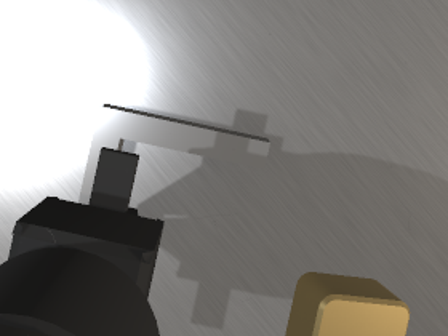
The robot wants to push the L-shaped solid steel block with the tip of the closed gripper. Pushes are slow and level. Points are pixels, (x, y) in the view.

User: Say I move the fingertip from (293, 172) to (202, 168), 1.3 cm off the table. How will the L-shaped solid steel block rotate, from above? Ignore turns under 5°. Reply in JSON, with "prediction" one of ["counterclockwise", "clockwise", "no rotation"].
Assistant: {"prediction": "no rotation"}
